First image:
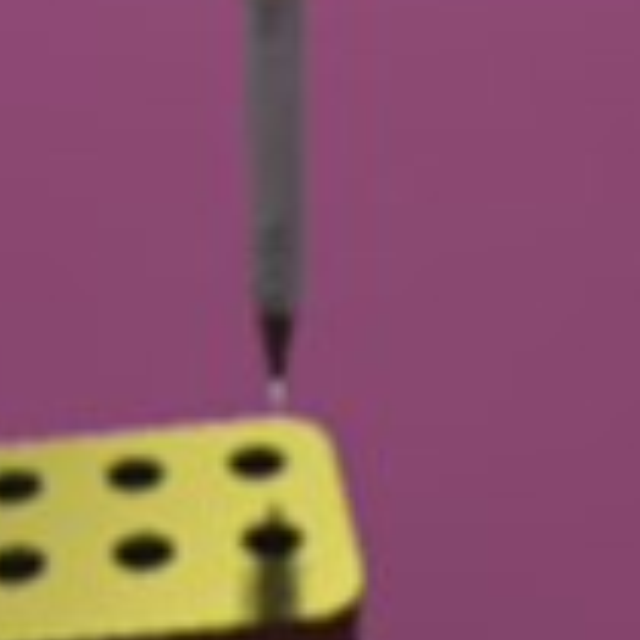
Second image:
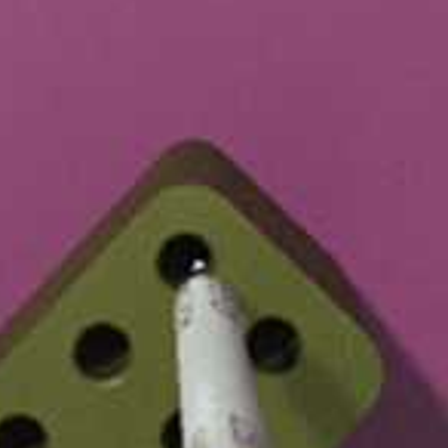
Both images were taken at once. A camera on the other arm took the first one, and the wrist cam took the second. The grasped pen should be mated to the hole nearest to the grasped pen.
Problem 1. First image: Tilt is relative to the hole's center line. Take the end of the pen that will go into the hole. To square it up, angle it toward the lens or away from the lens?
Toward the lens
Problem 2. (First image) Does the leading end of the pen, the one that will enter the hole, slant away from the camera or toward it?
away
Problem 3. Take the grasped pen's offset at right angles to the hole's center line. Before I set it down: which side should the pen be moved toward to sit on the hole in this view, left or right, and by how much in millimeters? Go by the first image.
Left, 3.1 millimeters
